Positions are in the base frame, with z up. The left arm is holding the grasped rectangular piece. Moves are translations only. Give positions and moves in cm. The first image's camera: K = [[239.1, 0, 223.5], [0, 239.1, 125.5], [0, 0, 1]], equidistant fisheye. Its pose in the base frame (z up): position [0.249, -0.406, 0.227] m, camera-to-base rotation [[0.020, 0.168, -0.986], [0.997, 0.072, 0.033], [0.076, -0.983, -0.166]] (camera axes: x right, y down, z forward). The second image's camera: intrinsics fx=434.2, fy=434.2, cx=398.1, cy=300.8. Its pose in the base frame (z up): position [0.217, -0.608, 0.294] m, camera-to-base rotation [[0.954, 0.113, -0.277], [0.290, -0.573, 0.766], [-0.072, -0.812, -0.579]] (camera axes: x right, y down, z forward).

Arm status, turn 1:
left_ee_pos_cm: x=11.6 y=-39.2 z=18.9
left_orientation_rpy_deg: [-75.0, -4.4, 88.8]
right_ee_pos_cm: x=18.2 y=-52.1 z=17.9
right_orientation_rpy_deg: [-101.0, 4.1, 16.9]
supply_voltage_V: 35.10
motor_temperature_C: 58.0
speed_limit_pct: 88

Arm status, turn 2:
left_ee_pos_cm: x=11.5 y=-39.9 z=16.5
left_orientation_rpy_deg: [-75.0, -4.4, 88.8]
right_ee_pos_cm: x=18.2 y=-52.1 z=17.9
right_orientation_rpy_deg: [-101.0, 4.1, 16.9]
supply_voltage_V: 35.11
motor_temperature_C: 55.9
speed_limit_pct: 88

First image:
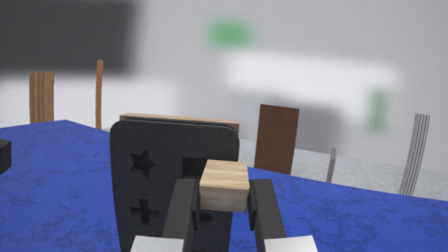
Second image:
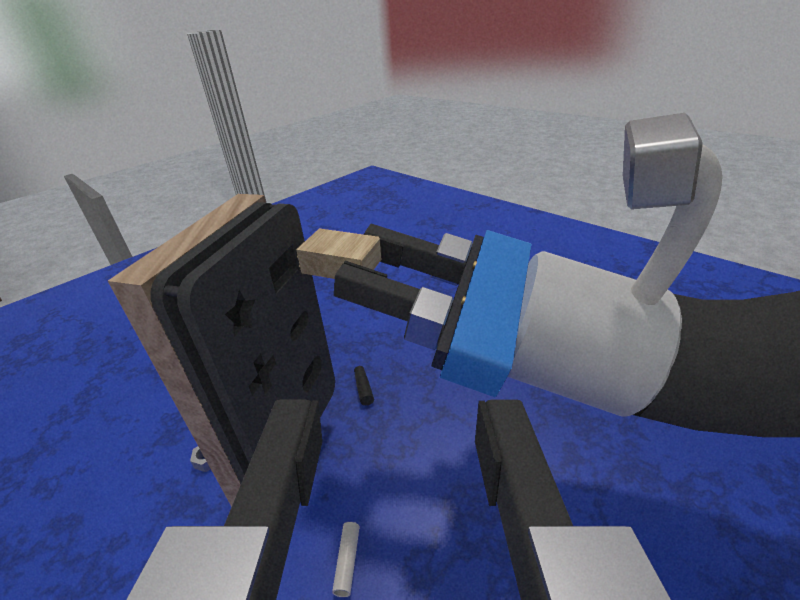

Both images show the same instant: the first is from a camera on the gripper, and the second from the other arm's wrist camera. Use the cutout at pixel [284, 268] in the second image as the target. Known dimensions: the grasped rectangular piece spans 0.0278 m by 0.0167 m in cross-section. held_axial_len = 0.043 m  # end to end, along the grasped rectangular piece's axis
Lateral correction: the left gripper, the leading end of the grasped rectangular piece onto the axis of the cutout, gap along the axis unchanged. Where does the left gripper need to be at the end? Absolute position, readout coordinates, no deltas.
x=11.5 y=-41.8 z=16.2
